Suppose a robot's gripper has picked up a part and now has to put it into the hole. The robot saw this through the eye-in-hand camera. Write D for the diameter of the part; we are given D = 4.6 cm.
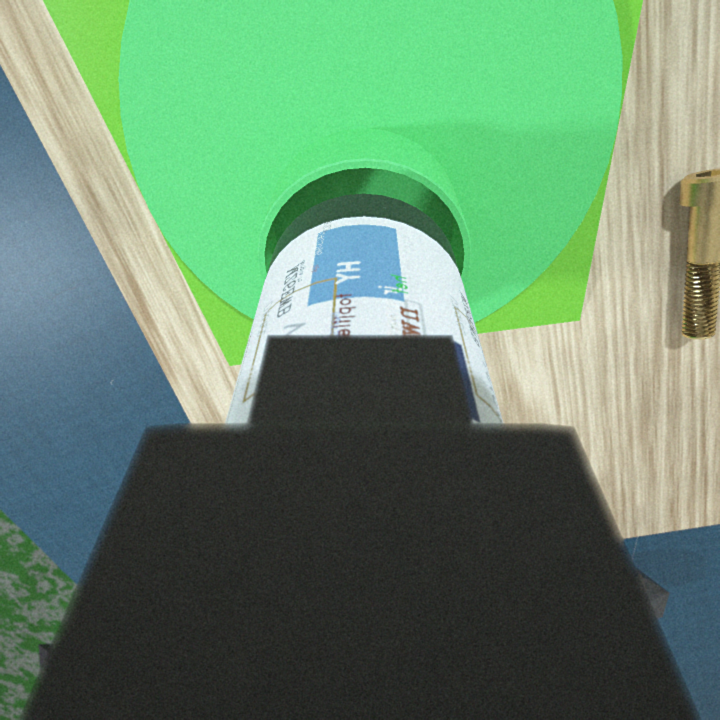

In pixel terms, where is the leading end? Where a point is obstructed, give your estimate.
[363, 279]
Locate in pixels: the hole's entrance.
[364, 268]
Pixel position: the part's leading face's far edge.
[364, 343]
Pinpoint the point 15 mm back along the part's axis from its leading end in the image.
[363, 316]
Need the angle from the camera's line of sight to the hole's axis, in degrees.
32
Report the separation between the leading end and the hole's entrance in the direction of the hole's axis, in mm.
10.3
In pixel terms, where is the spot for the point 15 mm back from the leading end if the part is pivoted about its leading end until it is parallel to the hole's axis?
[363, 316]
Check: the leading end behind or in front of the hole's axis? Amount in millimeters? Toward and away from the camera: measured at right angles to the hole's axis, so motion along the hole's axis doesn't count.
3.0 mm in front
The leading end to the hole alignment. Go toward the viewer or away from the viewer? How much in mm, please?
3.0 mm away
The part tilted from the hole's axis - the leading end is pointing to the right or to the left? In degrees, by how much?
0 degrees
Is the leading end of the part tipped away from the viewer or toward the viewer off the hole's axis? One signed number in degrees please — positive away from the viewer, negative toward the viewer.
0
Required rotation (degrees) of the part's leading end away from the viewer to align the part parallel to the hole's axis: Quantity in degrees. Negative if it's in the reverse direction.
0
